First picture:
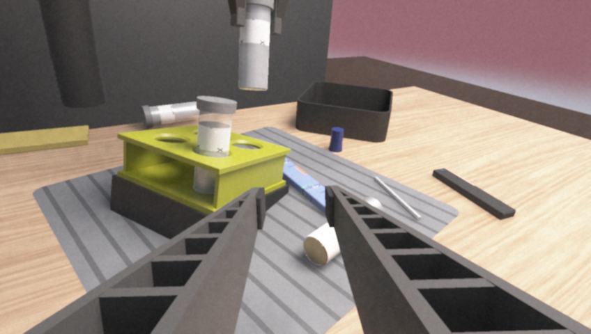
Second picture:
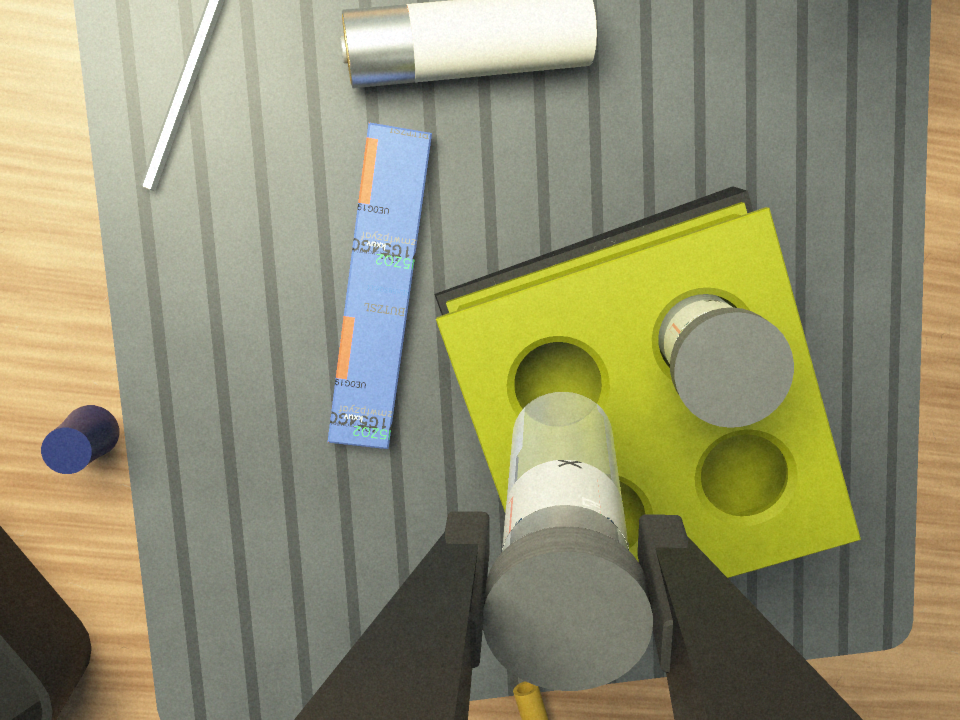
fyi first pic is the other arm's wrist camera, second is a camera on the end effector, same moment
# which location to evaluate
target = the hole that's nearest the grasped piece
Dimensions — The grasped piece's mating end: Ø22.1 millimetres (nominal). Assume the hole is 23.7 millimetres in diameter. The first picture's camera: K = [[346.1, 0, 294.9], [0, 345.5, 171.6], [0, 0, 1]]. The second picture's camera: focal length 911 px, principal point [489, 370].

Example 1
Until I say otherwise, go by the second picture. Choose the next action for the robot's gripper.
Tilt the grasped piece's back end 9° toward the top of the picture, pivoting on its tip. Then push it straight in.
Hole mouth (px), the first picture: [246, 144]
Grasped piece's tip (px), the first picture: [252, 89]
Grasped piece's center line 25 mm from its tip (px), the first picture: [253, 55]
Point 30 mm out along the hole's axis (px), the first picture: [250, 107]
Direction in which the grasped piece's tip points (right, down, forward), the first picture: [-0.06, 0.98, 0.17]
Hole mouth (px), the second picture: [558, 386]
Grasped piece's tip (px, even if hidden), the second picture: [562, 435]
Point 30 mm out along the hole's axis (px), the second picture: [561, 417]
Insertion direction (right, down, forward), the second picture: [0.05, -0.22, 0.97]
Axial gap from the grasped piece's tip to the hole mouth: 43.8 mm
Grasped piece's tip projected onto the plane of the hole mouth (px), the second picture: [557, 387]
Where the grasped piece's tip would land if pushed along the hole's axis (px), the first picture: [246, 144]
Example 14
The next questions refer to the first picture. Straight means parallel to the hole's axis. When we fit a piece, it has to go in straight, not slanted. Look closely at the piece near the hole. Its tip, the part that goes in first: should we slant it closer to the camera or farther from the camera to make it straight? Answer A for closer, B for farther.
B
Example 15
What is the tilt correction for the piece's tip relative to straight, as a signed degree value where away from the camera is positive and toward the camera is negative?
+8°
